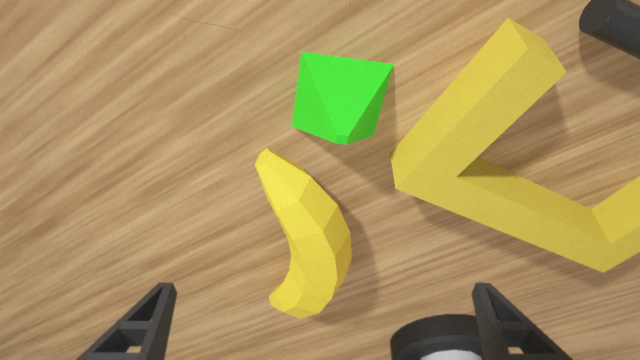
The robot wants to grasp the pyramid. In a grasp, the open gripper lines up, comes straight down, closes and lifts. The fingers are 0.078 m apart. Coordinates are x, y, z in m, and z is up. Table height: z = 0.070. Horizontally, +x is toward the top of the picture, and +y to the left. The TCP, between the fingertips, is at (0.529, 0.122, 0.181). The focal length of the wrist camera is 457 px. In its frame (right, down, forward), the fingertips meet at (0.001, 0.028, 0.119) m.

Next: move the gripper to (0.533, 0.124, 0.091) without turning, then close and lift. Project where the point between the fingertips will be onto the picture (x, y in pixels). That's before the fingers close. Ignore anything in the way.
(318, 83)

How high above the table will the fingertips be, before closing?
0.021 m

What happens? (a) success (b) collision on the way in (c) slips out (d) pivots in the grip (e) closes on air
e

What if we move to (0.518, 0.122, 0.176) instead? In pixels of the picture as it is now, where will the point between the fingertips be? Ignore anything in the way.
(323, 296)

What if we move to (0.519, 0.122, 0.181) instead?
(323, 308)

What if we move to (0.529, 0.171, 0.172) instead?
(145, 260)
